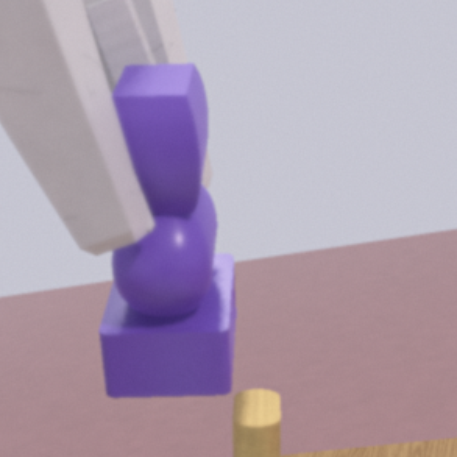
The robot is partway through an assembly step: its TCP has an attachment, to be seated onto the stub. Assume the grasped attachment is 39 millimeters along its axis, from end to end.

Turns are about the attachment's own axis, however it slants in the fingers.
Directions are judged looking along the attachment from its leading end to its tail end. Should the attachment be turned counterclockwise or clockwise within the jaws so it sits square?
counterclockwise
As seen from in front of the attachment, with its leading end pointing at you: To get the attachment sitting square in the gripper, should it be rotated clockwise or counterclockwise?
counterclockwise
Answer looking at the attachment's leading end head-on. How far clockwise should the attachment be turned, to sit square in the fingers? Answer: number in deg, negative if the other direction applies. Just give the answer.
-9
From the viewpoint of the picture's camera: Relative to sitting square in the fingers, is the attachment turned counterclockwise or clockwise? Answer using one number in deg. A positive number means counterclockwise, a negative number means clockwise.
9
